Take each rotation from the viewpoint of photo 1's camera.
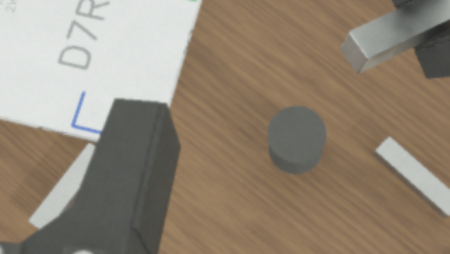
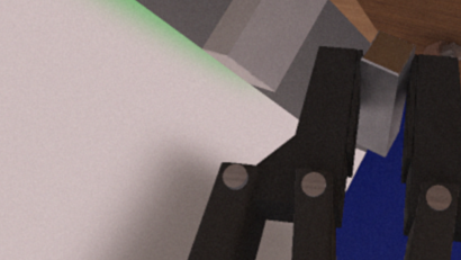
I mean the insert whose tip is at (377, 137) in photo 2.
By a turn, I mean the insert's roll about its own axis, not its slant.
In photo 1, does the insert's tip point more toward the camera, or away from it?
Toward
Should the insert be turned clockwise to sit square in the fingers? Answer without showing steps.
Yes
